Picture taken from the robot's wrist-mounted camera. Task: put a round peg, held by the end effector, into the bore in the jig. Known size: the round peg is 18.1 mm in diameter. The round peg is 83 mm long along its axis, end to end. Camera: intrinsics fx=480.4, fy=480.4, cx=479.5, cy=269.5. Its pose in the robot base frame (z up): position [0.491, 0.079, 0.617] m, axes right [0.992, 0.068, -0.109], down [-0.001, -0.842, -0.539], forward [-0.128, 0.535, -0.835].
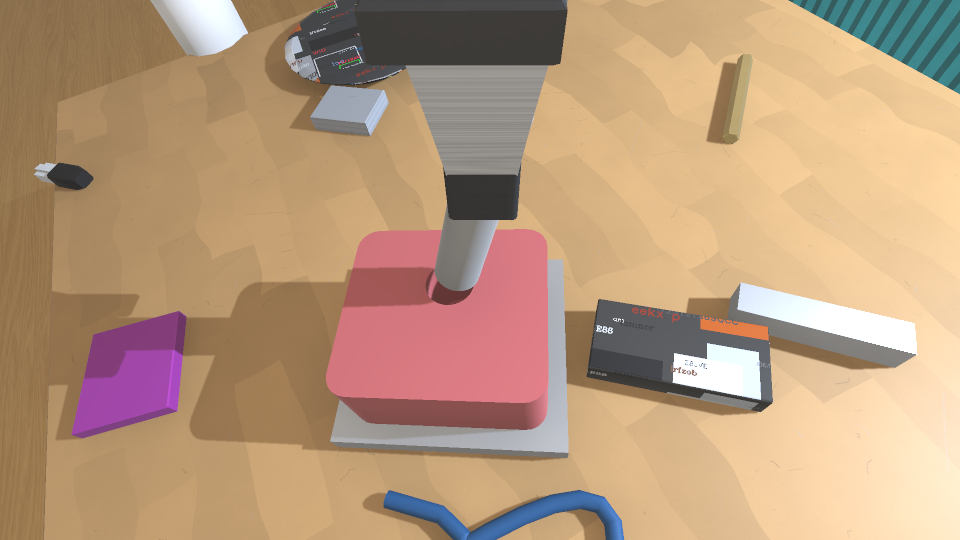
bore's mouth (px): [449, 283]
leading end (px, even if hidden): [456, 273]
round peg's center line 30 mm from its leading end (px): [468, 228]
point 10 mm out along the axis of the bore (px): [445, 270]
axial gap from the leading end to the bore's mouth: 8.8 mm
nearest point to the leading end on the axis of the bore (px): [446, 272]
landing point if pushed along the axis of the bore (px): [459, 284]
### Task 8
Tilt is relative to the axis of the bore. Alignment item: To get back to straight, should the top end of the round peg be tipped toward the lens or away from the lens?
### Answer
The top end should be tipped 4.7° away from the lens.
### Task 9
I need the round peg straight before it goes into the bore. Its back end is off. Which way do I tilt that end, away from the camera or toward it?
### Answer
Away from the camera.
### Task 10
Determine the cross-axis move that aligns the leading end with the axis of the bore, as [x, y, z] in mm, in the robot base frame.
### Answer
[-4.3, 0.6, 0.0]
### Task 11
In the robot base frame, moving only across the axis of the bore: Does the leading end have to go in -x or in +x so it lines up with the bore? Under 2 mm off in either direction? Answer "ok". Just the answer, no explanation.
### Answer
-x
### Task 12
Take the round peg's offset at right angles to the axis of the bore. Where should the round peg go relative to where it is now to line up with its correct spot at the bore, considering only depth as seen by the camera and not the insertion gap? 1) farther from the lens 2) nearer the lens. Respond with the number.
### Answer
1
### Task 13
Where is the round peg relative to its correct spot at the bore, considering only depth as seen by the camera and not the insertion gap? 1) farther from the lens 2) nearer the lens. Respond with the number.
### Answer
2
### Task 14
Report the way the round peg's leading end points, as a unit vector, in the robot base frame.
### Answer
[-0.28, -0.02, -0.96]
